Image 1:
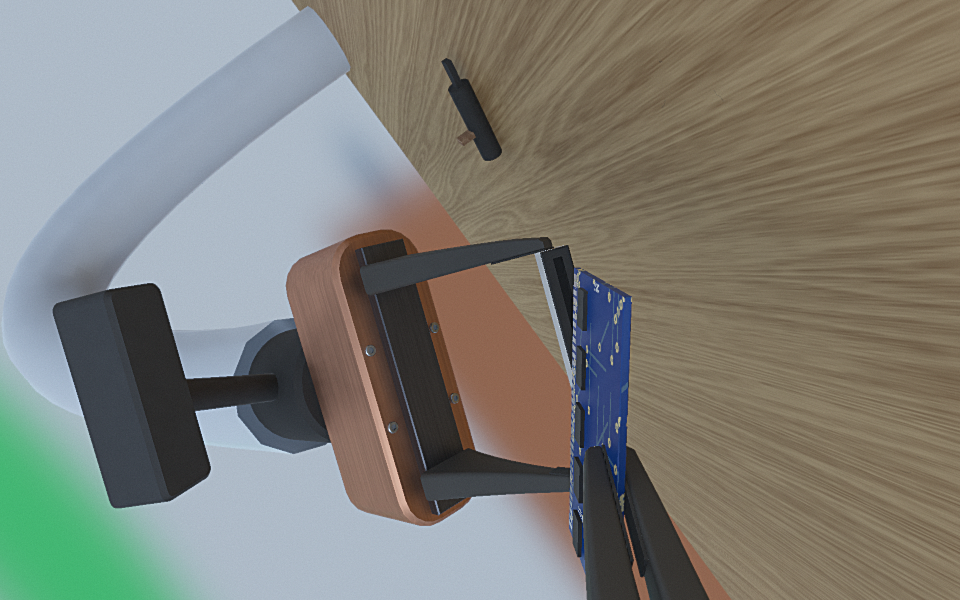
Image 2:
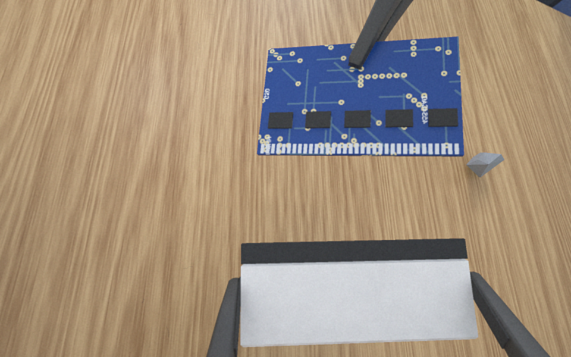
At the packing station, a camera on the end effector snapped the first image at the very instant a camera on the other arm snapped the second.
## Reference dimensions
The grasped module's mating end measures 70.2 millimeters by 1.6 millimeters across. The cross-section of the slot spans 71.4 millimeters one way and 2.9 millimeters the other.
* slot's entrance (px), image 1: [588, 370]
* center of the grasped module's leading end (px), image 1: [574, 402]
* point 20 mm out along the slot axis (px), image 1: [599, 384]
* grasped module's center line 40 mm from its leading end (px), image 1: [614, 470]
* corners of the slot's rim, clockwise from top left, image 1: [552, 259], [562, 256], [622, 479], [613, 481]
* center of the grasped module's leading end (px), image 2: [353, 155]
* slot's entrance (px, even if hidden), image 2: [351, 241]
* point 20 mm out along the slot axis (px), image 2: [348, 185]
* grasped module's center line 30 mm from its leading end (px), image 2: [356, 78]
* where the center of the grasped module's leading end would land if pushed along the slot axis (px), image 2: [359, 239]
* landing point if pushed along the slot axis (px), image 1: [561, 379]
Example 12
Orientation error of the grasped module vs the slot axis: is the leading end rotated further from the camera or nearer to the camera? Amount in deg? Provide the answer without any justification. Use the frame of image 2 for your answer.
nearer, 3°
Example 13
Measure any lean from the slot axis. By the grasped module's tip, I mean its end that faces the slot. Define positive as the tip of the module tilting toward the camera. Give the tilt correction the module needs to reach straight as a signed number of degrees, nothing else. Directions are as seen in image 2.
-3
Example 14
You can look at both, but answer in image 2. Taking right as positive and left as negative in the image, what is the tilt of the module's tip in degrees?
-6°
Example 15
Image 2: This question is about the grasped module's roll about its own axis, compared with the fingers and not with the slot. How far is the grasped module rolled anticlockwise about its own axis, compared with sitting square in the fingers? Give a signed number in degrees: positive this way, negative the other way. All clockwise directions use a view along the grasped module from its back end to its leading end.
0
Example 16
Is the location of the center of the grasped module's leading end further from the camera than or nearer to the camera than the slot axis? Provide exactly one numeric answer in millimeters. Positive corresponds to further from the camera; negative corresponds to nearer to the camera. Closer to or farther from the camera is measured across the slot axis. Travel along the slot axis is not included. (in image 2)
-8.1
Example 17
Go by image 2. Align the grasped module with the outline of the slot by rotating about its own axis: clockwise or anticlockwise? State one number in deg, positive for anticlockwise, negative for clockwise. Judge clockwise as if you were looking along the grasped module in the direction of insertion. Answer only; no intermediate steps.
15
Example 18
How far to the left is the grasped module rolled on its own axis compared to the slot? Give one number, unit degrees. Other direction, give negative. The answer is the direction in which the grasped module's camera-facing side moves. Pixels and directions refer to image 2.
15
